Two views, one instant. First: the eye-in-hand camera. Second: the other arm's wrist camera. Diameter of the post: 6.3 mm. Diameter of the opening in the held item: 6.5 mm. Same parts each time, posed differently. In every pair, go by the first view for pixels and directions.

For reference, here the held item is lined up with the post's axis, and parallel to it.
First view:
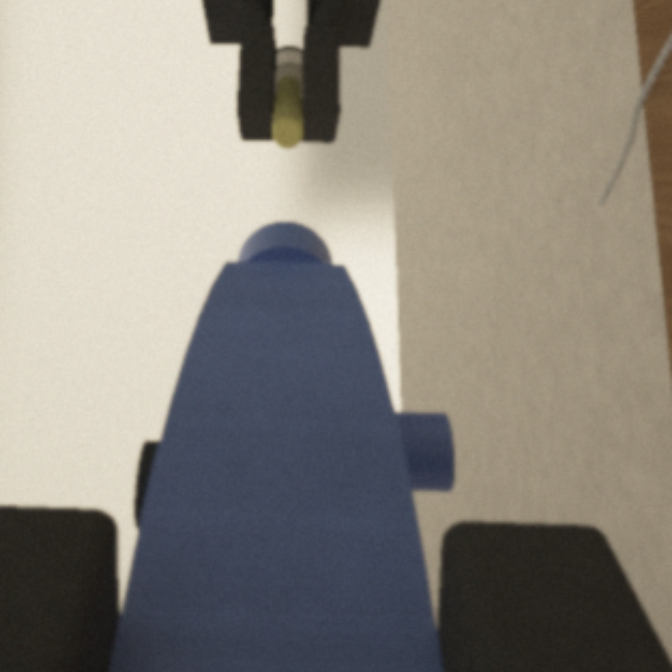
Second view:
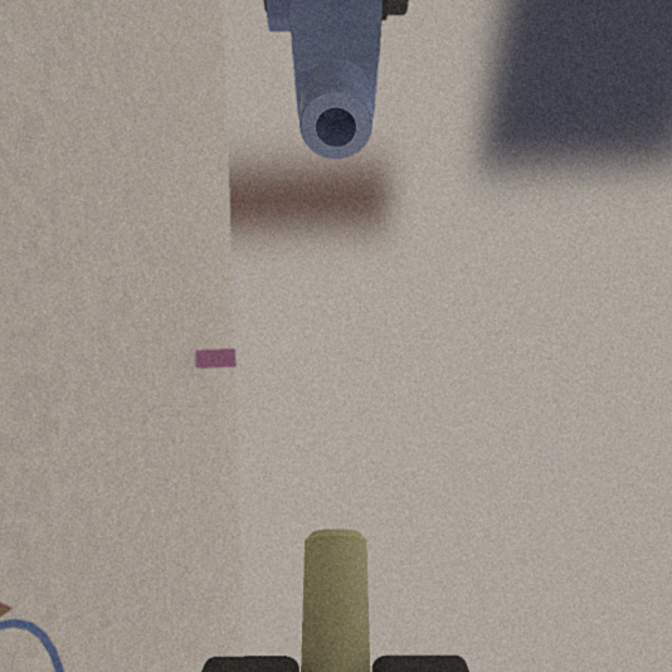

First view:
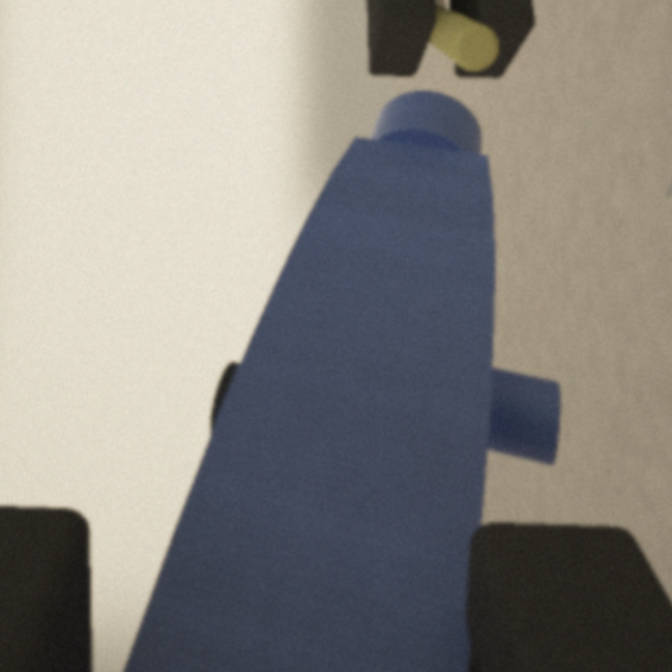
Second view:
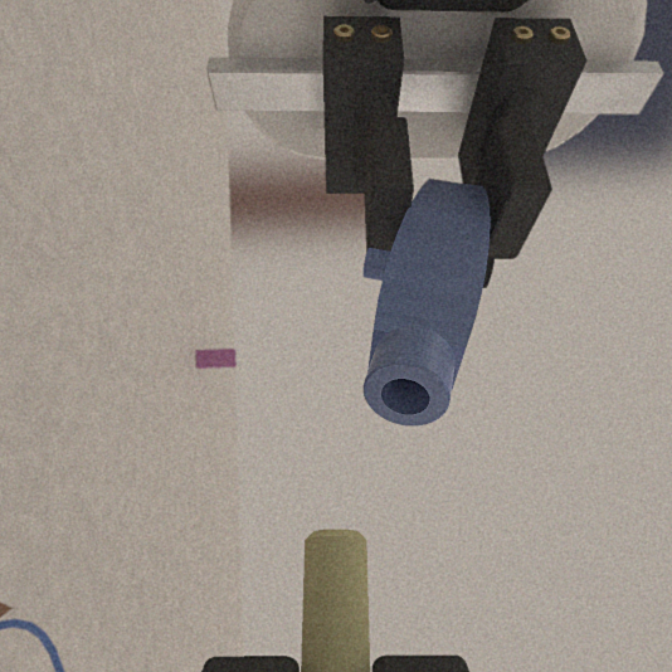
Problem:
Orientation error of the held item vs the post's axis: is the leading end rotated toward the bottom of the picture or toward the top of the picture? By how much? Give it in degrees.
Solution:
19° up

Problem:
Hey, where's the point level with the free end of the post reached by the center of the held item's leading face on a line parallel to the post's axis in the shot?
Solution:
(403, 99)

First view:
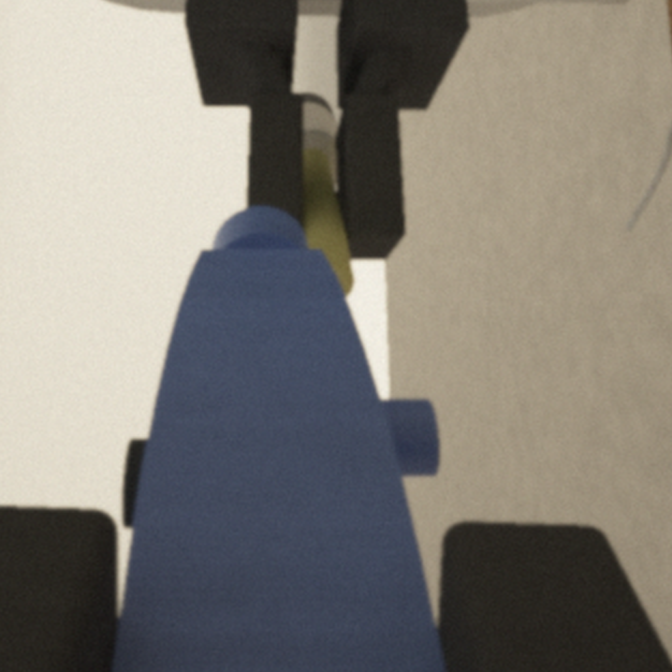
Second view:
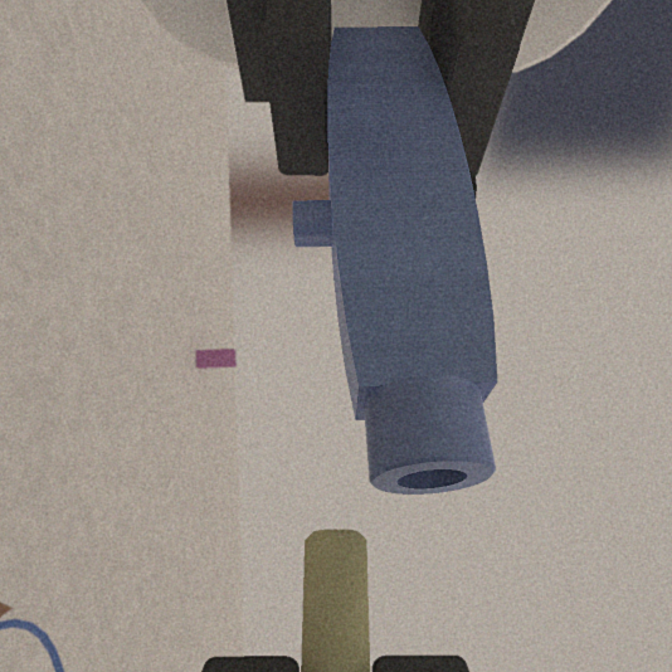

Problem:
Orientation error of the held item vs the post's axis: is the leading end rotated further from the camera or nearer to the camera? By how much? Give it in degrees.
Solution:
2° nearer

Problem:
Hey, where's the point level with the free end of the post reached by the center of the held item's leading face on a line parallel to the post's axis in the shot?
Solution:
(260, 238)
